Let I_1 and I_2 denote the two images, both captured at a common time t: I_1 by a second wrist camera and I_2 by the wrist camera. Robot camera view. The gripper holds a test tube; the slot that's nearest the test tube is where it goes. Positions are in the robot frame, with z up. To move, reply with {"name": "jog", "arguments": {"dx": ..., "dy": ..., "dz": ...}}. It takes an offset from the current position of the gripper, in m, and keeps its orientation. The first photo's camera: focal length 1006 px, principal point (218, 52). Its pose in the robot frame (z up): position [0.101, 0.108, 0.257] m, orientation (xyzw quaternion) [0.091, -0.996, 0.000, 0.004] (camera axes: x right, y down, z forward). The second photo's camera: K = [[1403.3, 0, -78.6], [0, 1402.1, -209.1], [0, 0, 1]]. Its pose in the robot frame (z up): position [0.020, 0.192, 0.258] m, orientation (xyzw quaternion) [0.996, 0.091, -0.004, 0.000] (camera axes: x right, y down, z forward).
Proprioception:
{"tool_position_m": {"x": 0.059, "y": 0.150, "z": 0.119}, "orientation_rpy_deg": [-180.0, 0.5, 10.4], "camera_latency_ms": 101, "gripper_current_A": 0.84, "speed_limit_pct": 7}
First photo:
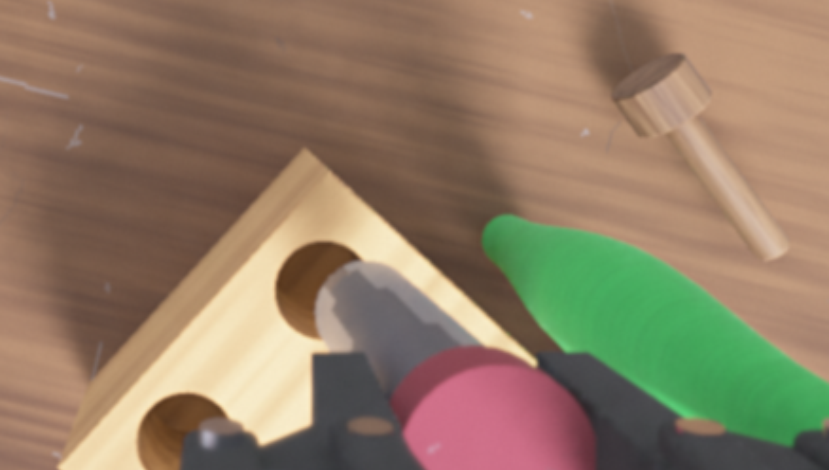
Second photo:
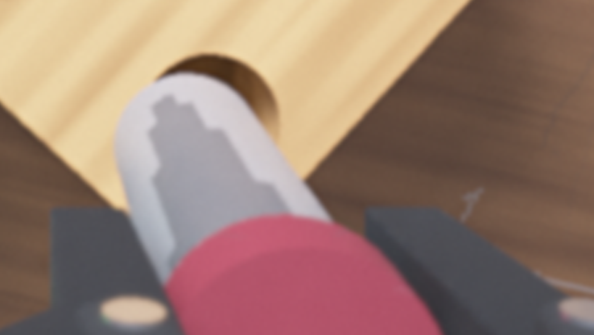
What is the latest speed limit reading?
7%
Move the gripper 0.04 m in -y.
{"name": "jog", "arguments": {"dx": 0.000, "dy": -0.040, "dz": 0.000}}
